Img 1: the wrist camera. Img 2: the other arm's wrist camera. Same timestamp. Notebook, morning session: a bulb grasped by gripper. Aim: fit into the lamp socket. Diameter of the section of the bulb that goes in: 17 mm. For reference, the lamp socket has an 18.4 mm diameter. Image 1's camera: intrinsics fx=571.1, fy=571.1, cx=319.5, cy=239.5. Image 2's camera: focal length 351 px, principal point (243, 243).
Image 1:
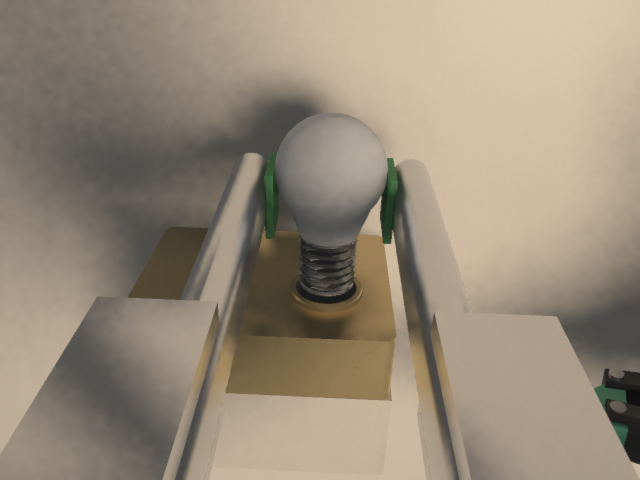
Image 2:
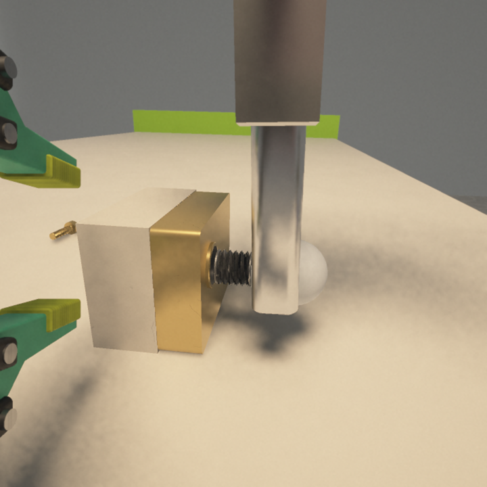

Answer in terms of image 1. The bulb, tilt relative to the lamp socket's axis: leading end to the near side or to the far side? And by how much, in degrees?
0 degrees
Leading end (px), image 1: (326, 281)
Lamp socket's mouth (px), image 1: (326, 286)
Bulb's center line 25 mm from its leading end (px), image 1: (329, 206)
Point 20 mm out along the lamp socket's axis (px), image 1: (328, 227)
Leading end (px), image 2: (216, 266)
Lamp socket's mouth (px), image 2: (214, 265)
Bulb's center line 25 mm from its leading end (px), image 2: (269, 270)
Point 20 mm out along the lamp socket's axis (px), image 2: (256, 268)
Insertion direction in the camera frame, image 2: [-0.99, -0.07, 0.10]
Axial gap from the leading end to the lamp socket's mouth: 1 mm
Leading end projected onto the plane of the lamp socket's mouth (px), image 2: (214, 266)
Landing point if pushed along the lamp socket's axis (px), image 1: (326, 285)

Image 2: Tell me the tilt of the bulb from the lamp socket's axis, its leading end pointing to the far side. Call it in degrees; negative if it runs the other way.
0
